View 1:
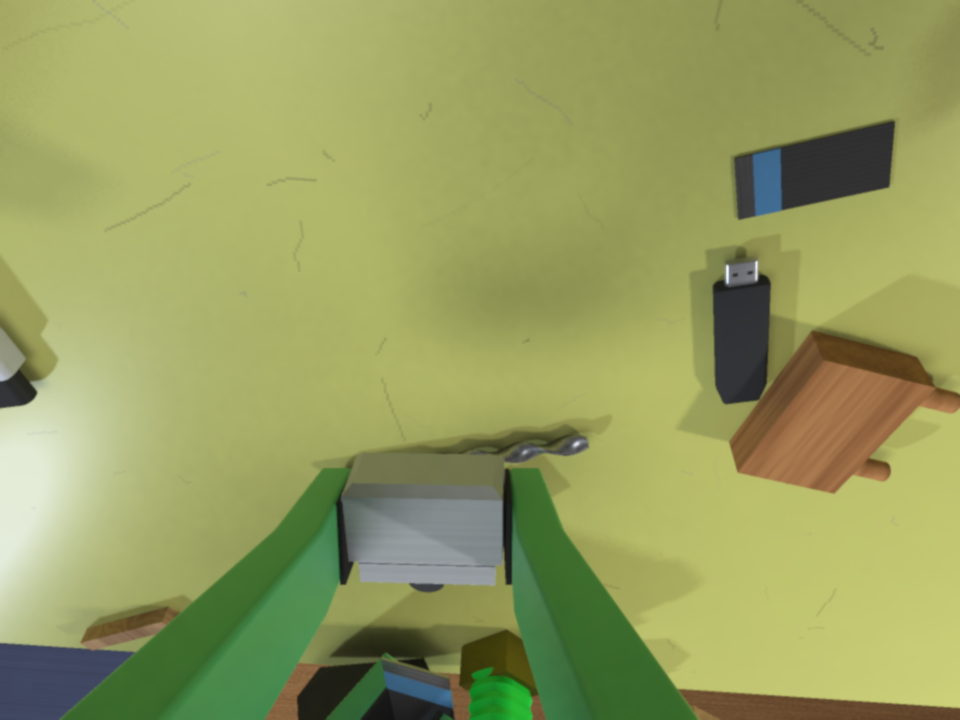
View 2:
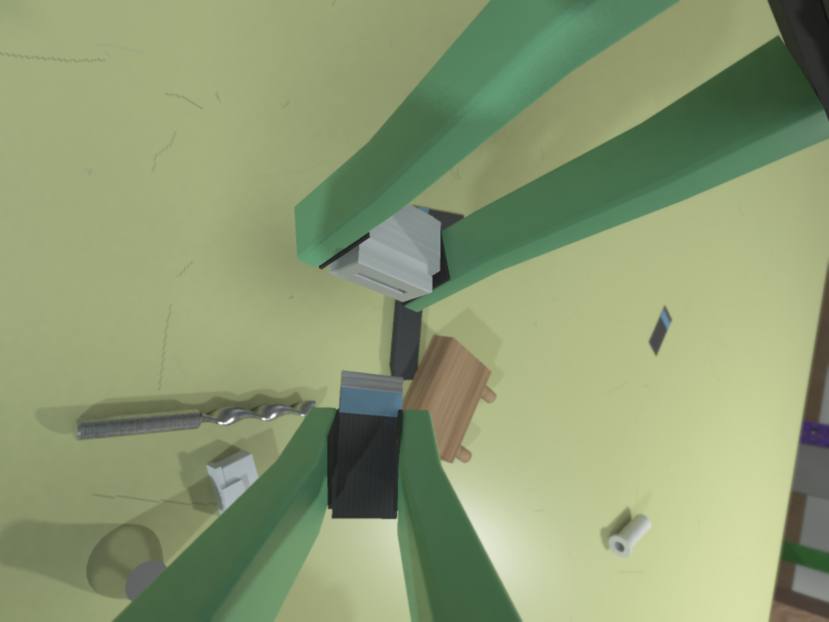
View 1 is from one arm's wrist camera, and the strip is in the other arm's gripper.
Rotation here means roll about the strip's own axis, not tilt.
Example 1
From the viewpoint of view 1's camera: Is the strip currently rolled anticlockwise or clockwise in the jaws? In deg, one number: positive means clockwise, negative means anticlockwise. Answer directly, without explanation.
-28

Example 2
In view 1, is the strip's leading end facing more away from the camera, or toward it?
Toward
